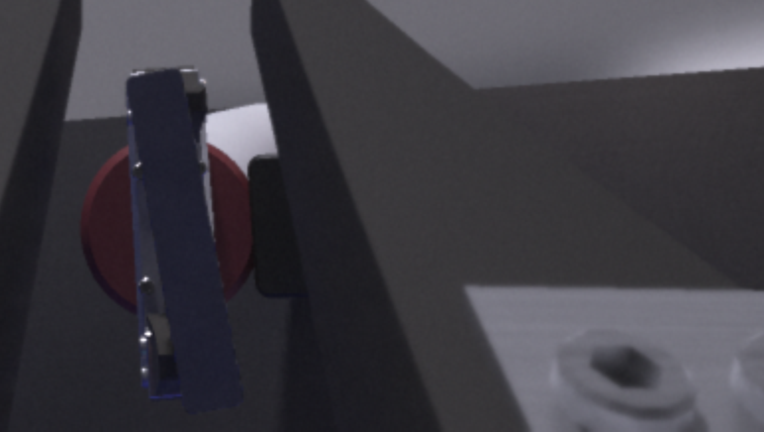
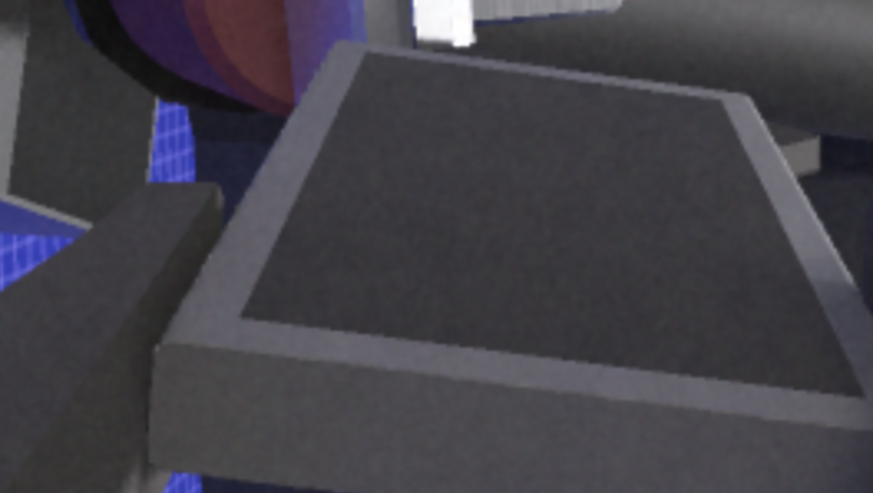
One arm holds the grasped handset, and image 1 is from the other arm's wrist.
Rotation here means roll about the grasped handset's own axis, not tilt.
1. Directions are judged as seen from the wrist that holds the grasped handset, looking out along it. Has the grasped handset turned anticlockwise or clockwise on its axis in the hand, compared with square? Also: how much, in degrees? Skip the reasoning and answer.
clockwise, 7°
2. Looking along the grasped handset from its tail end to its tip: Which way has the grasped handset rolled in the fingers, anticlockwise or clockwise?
clockwise
